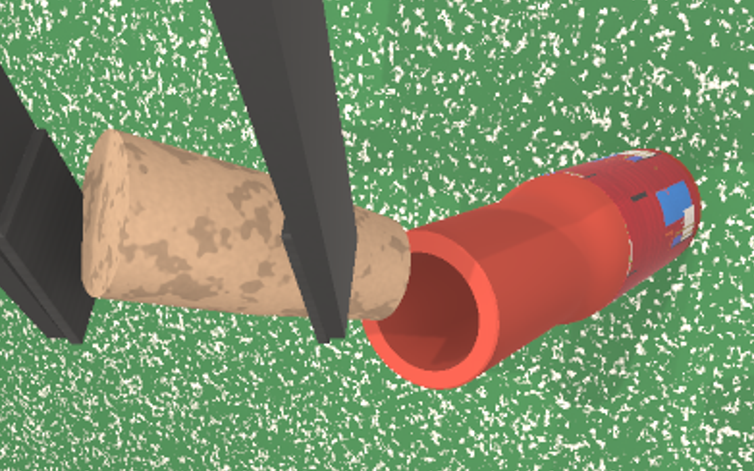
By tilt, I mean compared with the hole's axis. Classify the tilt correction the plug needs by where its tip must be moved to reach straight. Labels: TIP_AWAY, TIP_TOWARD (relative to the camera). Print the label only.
TIP_AWAY
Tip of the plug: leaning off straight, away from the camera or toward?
Toward
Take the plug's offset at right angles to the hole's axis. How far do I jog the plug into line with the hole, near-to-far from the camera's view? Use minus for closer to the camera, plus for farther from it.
+2.6 mm
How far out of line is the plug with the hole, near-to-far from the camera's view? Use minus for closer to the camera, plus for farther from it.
-2.6 mm
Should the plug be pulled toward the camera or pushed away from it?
pushed
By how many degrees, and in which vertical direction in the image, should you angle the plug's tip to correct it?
27° up
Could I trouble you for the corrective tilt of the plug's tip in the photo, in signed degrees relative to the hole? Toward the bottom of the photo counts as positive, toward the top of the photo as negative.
-27°
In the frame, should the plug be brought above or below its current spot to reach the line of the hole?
Below
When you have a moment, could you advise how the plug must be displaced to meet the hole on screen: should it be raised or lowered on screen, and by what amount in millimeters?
Lowered, 8.9 mm
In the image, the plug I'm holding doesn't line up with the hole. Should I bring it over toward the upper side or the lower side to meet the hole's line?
lower
